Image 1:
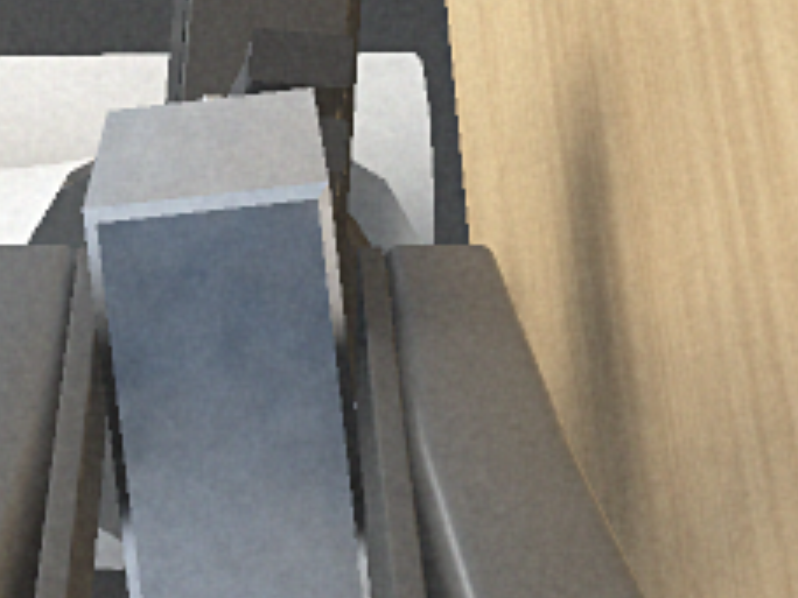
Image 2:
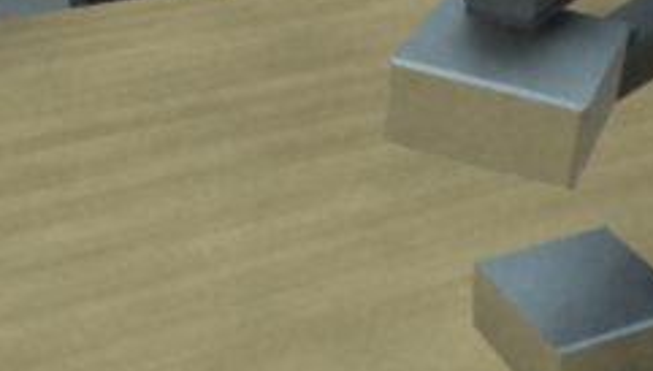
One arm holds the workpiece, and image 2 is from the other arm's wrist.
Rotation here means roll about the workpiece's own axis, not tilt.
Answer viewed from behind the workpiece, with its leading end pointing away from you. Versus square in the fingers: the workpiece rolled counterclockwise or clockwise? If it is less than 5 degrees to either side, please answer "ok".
counterclockwise
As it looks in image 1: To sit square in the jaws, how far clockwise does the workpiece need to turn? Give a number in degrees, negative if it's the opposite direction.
6.5
